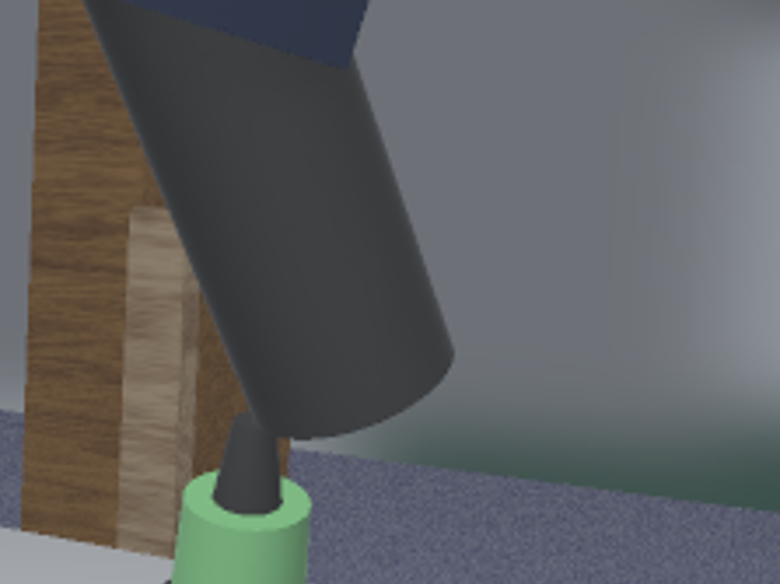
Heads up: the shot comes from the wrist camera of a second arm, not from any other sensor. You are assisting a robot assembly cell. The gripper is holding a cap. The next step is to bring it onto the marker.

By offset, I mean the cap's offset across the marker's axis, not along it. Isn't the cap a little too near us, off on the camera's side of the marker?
Yes
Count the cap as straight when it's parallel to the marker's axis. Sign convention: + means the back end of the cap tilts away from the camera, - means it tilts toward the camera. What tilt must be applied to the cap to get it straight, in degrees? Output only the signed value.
+3.8
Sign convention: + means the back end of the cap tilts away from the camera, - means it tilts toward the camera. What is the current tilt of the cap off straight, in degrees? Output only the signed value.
-3.8
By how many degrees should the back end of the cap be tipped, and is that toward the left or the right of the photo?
25.1°, toward the right.
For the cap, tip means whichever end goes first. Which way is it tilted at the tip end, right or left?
right
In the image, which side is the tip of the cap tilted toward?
Right
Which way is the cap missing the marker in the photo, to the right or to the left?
It's missing it to the right.
